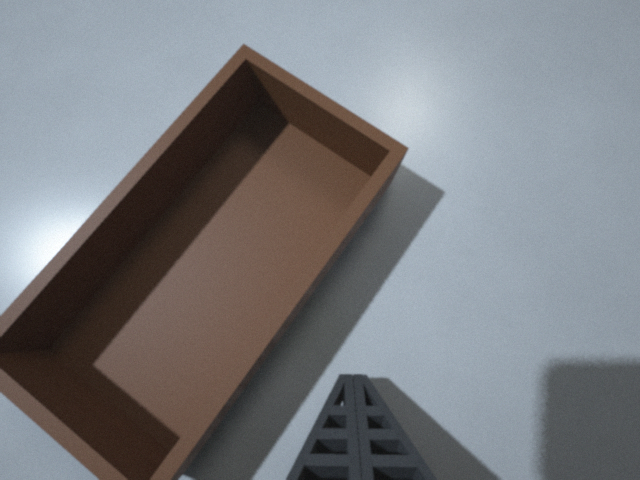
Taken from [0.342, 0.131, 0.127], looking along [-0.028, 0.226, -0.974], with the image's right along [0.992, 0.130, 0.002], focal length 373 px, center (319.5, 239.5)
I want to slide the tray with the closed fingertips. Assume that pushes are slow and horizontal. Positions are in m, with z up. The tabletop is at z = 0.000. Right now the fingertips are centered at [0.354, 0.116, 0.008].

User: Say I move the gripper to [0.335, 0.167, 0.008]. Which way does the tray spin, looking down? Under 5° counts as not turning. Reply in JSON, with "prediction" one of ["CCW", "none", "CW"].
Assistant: {"prediction": "CCW"}
